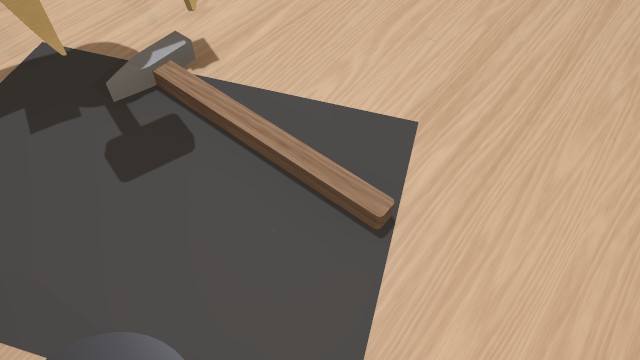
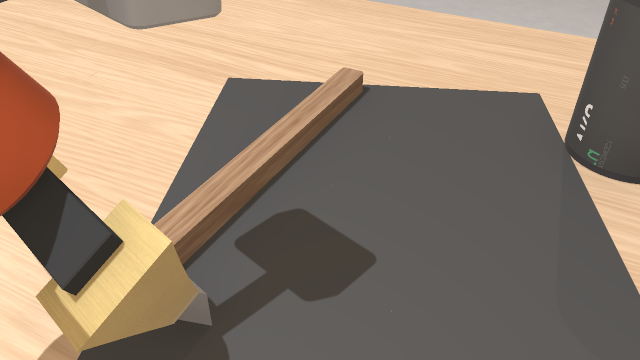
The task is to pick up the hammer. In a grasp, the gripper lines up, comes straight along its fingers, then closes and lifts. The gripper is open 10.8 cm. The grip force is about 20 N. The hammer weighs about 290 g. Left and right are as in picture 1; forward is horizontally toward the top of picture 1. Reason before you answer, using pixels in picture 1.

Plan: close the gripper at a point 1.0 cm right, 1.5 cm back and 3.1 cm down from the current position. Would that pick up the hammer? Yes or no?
Open fingertips: (88, 96) and (205, 51)
Their height above the table: 1.4 cm
Way in: clear.
The fingers overlap it by 1.3 cm from their tips.
Width at the pads: 8.2 cm
Once gripped, the pads press on it head-on.
Weight: about 290 g
Center of mass: (172, 73)
The pads can hold that.
Answer: Yes
